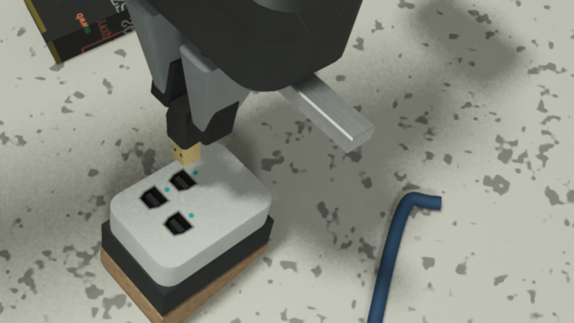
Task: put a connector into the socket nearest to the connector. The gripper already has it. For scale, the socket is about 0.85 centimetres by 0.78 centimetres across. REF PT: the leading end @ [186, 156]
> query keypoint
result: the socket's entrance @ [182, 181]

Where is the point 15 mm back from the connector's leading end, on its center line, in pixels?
[185, 131]
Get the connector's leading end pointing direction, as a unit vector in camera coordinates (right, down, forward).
[-0.08, 0.61, 0.79]
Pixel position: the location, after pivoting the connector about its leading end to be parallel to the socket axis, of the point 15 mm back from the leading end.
[189, 130]
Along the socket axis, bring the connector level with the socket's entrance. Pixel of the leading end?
[182, 185]
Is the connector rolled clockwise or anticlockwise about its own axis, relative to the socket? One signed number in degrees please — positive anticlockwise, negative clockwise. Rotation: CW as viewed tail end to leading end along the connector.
0
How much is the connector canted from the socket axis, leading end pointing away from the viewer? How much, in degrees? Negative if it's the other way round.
1
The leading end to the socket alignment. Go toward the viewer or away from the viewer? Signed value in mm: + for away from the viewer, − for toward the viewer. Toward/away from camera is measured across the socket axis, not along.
2
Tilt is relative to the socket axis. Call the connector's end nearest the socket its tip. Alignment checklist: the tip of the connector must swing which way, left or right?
left
